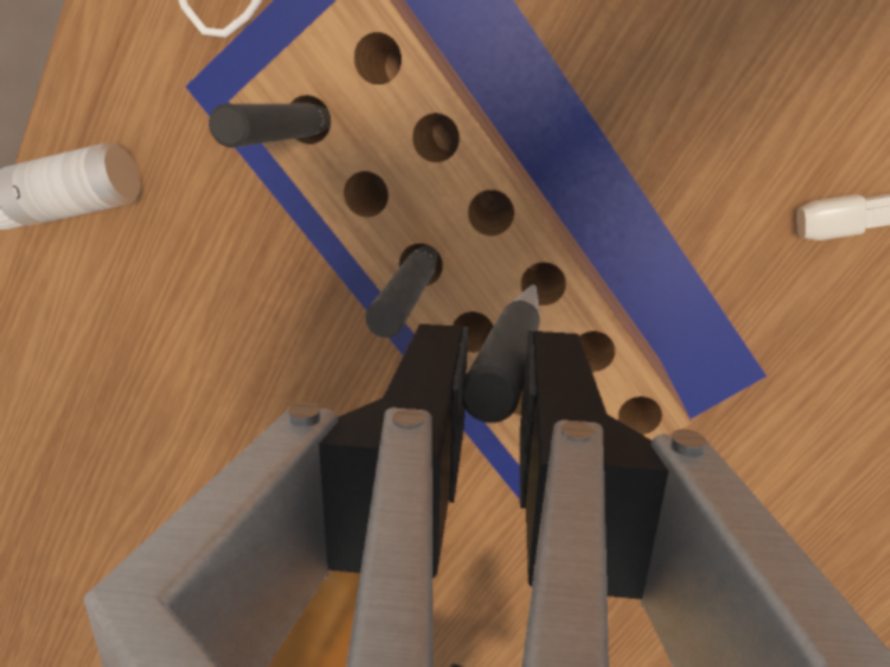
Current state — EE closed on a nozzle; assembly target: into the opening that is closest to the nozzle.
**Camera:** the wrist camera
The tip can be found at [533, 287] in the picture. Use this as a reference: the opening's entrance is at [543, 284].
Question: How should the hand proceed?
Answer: Swing the nozzle's back end 5 deg right and 5 deg down in the image, pivoting on its tip. Move the nozzle 3.7 mm right. Then guide it straight in.
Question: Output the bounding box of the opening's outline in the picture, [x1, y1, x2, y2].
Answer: [520, 261, 566, 305]
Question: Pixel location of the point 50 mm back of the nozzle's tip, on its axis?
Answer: [521, 317]
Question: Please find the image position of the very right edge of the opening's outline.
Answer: [566, 284]
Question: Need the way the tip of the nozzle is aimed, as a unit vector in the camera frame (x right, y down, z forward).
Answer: [0.20, -0.23, 0.95]
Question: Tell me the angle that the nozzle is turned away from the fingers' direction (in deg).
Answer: 12 deg
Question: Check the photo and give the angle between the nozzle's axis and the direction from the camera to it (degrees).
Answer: 10 deg
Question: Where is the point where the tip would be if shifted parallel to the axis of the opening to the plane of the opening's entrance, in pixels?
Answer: [533, 281]
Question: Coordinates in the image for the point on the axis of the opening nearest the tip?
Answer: [543, 290]
